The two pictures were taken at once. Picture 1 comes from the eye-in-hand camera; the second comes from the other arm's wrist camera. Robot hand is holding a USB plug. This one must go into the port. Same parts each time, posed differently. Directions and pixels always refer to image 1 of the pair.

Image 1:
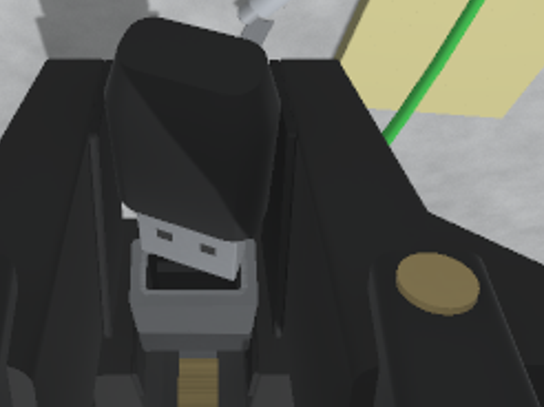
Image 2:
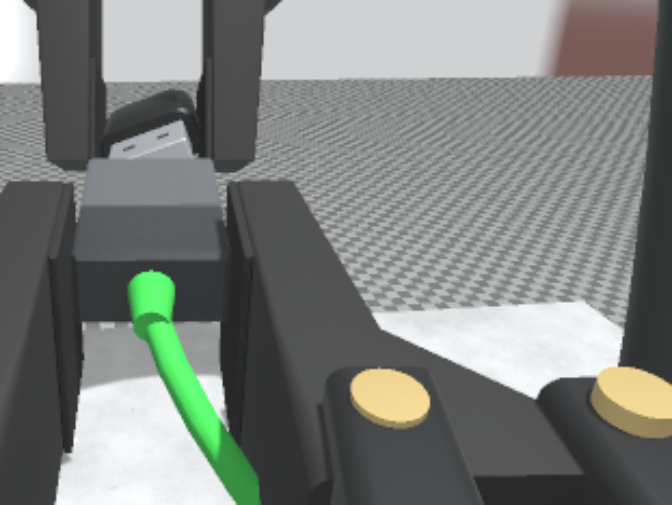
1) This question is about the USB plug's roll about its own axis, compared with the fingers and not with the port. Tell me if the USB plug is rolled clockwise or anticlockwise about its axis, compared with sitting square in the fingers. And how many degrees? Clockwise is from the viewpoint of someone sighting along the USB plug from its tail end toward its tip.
20° clockwise

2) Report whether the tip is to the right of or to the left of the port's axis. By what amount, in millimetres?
0.0 mm
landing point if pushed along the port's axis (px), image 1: [193, 270]
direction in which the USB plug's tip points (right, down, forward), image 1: [0.01, 0.68, 0.74]

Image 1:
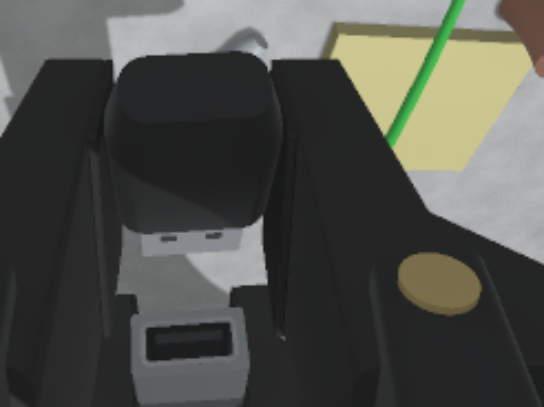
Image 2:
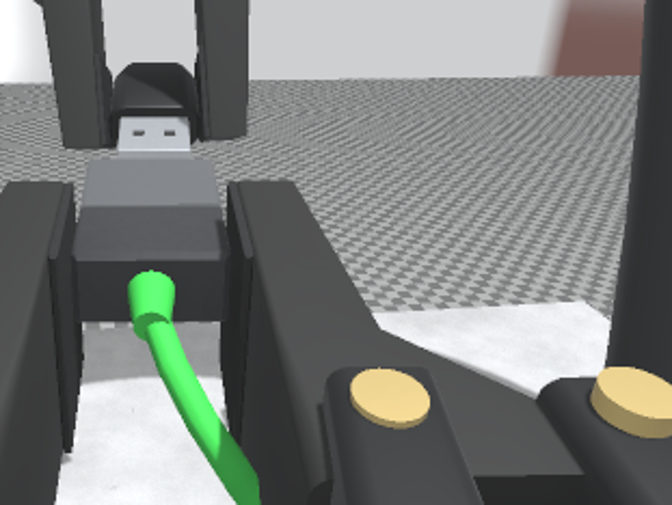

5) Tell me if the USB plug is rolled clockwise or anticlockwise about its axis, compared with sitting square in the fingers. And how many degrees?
4° anticlockwise

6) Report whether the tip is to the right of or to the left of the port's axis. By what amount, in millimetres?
0.2 mm right
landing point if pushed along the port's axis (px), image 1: [190, 303]
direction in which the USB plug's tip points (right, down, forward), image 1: [-0.01, 0.56, 0.83]

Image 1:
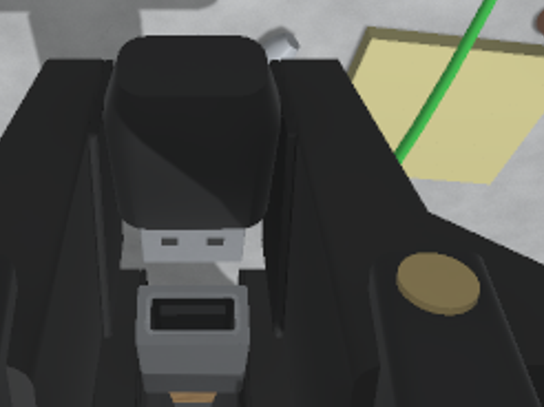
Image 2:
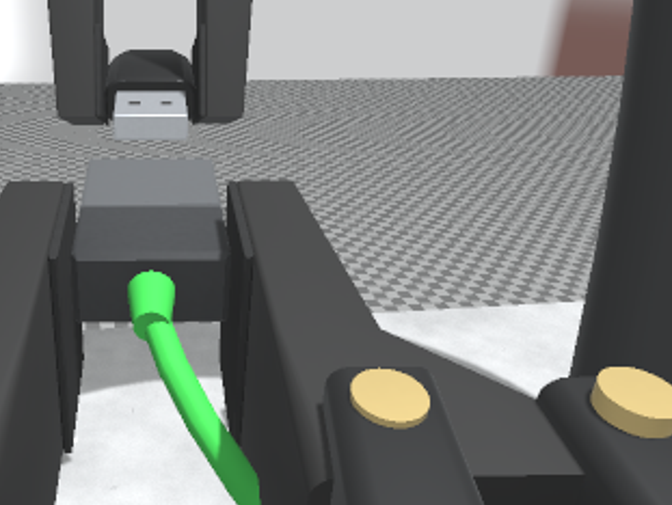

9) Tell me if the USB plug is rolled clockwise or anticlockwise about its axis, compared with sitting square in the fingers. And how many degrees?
0°

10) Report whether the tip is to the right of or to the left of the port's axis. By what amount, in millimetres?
0.0 mm
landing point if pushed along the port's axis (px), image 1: [192, 314]
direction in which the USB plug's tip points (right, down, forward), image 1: [0.01, 0.64, 0.77]

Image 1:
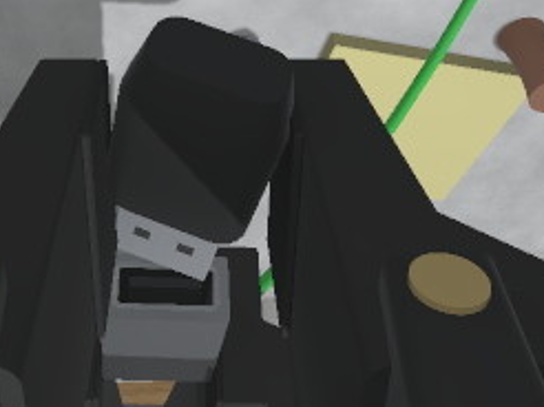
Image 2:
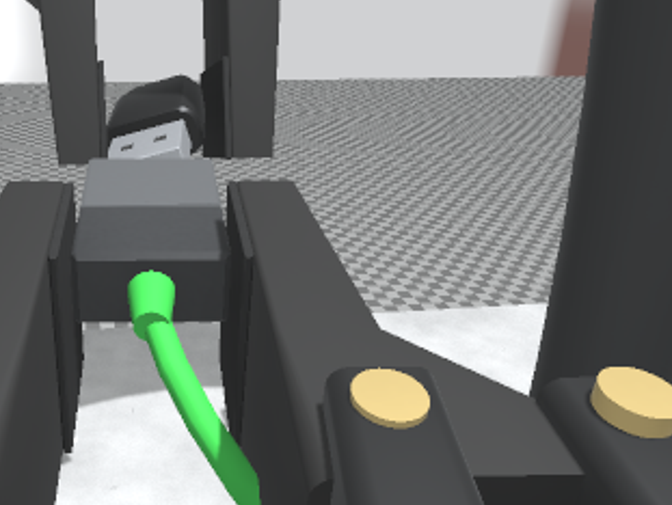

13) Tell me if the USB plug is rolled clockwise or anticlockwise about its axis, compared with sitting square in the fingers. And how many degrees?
18° clockwise

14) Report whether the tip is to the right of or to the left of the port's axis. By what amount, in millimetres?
1.0 mm left
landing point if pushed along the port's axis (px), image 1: [159, 277]
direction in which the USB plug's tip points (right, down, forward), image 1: [-0.17, 0.66, 0.73]
